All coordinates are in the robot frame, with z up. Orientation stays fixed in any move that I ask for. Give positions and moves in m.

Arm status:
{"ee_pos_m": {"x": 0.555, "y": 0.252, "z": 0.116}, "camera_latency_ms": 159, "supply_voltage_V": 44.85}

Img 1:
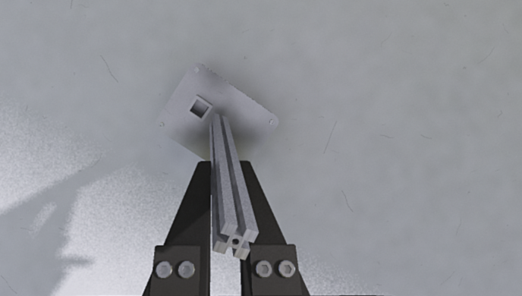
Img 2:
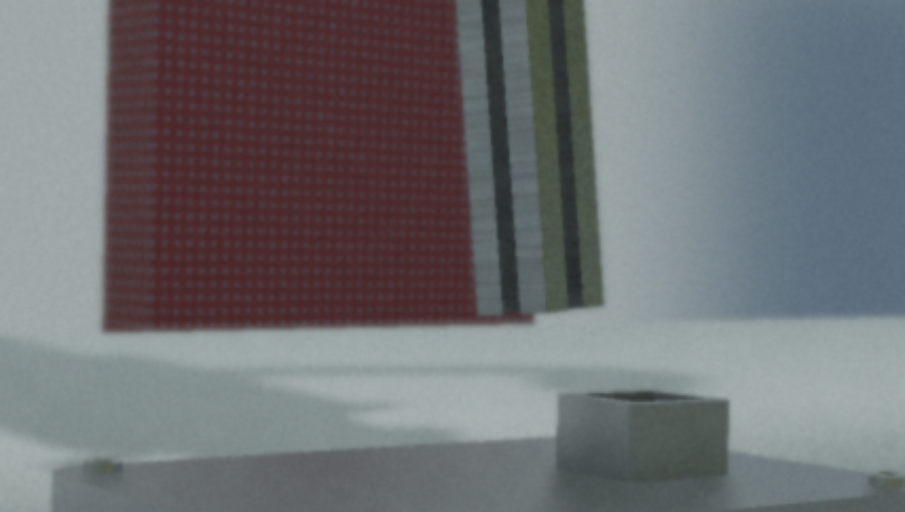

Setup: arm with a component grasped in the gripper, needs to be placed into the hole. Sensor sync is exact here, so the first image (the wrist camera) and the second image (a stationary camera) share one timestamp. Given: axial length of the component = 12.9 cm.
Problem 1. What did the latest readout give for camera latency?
159 ms
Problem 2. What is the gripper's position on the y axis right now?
0.252
